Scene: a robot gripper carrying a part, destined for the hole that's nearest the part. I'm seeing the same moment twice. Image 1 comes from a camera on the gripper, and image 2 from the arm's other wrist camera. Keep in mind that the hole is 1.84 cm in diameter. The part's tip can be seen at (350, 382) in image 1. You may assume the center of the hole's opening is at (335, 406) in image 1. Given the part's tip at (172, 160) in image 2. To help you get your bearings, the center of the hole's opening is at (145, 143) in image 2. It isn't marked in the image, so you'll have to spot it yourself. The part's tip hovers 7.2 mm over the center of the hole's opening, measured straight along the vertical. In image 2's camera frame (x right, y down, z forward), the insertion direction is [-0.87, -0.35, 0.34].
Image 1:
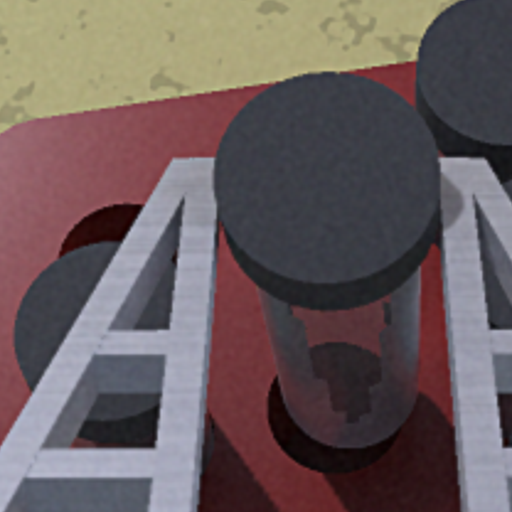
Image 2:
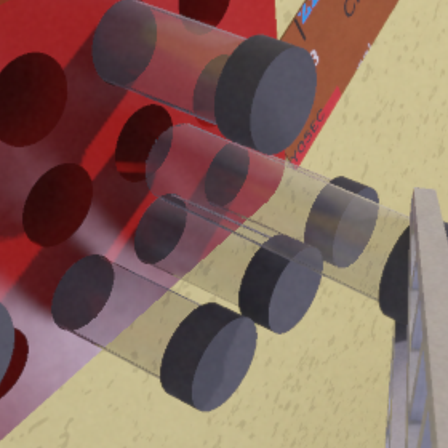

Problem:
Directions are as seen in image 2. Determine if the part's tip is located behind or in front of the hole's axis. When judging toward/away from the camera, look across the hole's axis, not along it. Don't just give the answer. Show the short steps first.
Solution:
Image 2: tip at (172, 160), hole at (145, 143)
Image 1: tip at (350, 382), hole at (335, 406)
Let g be the gap along the axis, d the offset away from image 2's camera, and s the offset downward in image 2
s ≈ 1.1 mm
In image 2 it looks 6.8 mm out along the axis: 0.79 g + 0.61 d = 6.8
In image 1 it looks 2.0 mm across the axis (right is positive): 0.62 d + 0.78 s = 2.0
Solving: g = 7.2 mm, d = 1.8 mm
Final answer: behind
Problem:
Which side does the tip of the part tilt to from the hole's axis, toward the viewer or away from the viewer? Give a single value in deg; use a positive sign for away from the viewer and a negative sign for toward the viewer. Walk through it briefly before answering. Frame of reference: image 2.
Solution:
Tip at (172, 160)
50 mm back along its center line: (354, 241)
If it were straight, that would be at (363, 240)
The difference has a component of 6.9 px toward the viewer
At about 1.95 px/mm, that's 6.9 / 1.95 = 3.5 mm
Its tail end leans asin(3.5 / 50) = 4° that way, so its tip points away from the viewer
Final answer: 4
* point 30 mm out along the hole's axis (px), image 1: (333, 324)
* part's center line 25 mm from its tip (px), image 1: (343, 324)
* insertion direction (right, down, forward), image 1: [0.01, 0.46, 0.89]
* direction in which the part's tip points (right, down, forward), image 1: [0.04, 0.40, 0.92]
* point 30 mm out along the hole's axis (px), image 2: (253, 188)
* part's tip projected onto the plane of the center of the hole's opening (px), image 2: (148, 149)
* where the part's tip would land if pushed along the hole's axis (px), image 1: (350, 400)
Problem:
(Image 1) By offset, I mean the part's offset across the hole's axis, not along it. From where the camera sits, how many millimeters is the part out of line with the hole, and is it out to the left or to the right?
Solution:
2.0 mm, to the right
